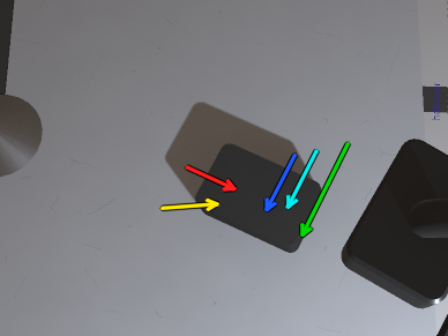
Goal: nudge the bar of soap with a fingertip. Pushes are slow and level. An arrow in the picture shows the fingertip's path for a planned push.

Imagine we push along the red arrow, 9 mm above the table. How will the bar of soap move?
It slides along with almost no turn.
